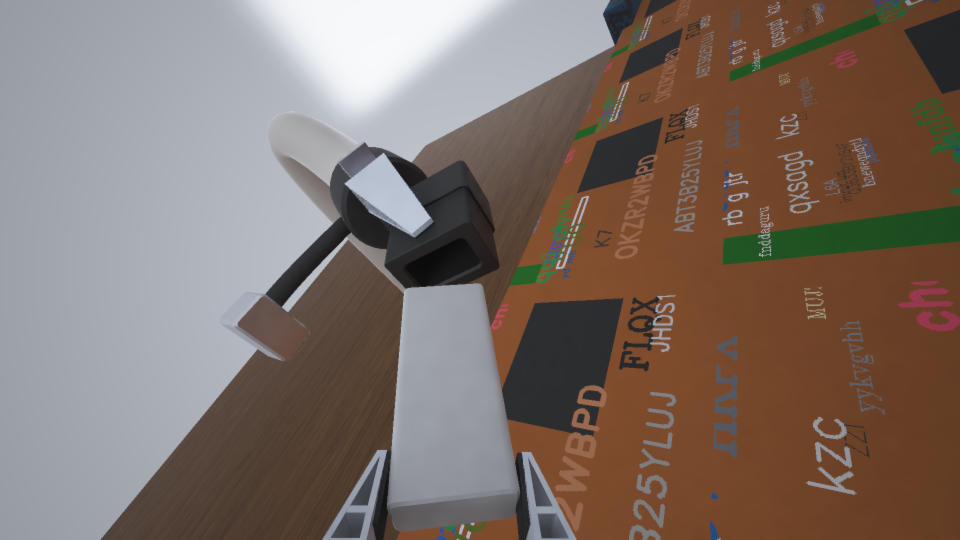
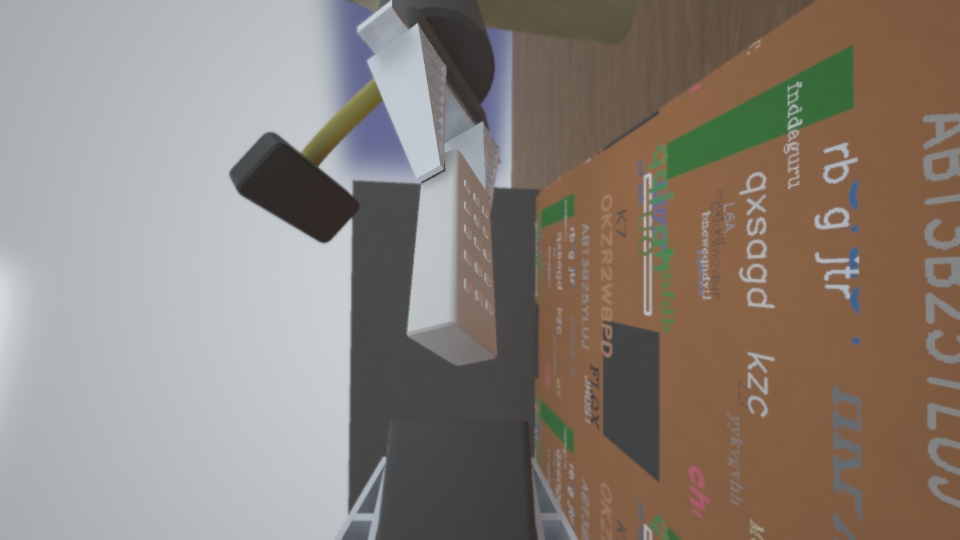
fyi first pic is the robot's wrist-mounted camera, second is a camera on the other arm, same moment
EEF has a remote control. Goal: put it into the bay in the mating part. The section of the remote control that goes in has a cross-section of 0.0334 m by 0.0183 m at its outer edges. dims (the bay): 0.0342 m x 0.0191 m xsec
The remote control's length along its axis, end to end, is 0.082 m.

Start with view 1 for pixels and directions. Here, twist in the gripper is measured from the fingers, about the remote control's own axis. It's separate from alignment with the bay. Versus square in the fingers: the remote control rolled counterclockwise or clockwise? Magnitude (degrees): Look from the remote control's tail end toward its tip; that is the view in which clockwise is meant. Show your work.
Across its tip, its midline runs from (407, 303) to (481, 298)
Square in the fingers, that would run from (407, 301) to (481, 299)
So it's rolled about 3° counterclockwise
Answer: 3° counterclockwise

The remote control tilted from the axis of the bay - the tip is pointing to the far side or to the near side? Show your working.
If it were straight, the remote control would be seen about 44° from end-on
It's seen about 42° from end-on
Its tail end leans 44 - 42 = 2° to the near side, so its tip points to the far side
Answer: Far side

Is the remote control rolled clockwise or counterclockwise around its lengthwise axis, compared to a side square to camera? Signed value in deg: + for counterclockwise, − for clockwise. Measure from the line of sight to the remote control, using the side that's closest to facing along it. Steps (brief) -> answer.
Across its tip, its midline runs from (407, 303) to (481, 298)
Square to the camera, that would run from (407, 302) to (481, 298)
So it's rolled about 1° counterclockwise
Answer: 1

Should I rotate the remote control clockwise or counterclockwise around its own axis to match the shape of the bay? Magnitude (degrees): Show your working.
Across its tip, its midline runs from (407, 303) to (481, 298)
Matched to the bay, that would run from (414, 315) to (476, 284)
So it's rolled about 29° clockwise
Answer: 29° counterclockwise

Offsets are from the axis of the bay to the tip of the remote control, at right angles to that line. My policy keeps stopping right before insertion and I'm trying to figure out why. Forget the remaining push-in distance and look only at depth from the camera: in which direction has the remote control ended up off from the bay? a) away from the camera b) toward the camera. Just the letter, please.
b

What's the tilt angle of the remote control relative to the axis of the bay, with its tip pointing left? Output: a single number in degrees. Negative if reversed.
1

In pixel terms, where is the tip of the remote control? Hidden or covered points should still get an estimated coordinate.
(444, 300)

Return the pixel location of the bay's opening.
(443, 266)

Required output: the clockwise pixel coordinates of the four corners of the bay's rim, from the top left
(403, 268), (463, 237), (482, 264), (424, 291)

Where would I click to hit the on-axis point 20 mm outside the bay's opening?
(443, 294)

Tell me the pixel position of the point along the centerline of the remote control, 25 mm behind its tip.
(447, 344)

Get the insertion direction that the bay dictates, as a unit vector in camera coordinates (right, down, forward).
[-0.09, -0.64, 0.76]

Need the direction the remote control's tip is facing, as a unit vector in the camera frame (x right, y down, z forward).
[-0.11, -0.61, 0.78]

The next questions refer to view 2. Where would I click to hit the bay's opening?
(459, 434)

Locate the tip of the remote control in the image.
(455, 347)

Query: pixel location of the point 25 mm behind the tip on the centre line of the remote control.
(456, 284)

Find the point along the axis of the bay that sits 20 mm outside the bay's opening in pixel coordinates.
(461, 367)

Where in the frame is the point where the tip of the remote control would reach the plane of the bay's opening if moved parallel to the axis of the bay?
(451, 435)

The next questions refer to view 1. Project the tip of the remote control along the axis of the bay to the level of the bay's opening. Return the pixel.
(443, 261)

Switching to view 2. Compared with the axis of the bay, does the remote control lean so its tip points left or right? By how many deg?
1° right

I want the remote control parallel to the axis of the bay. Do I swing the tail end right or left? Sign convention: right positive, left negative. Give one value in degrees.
1
